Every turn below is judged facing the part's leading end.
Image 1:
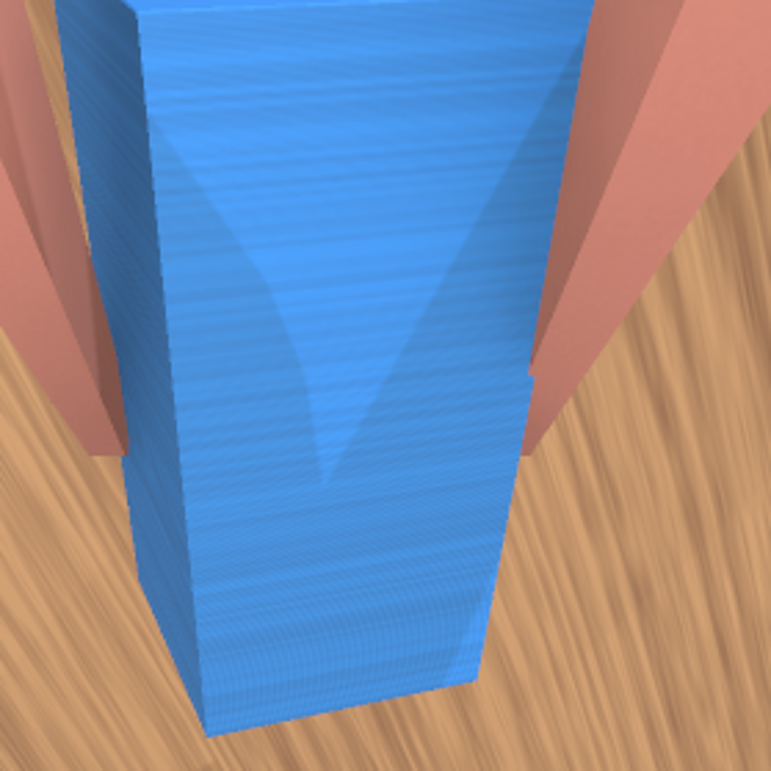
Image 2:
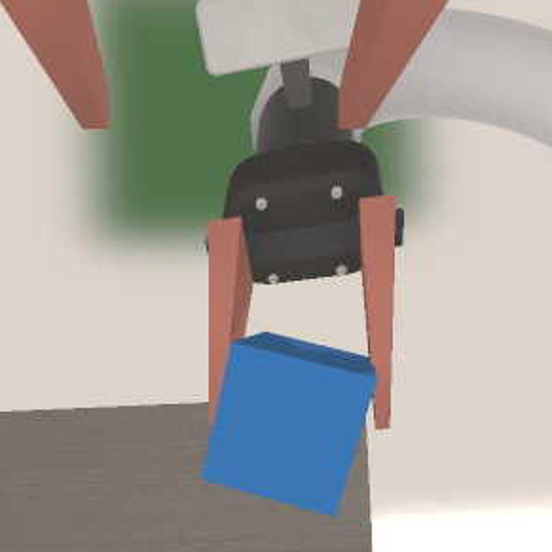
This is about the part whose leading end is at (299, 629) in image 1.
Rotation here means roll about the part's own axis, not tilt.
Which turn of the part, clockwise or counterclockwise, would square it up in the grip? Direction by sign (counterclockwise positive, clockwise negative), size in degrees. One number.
+19
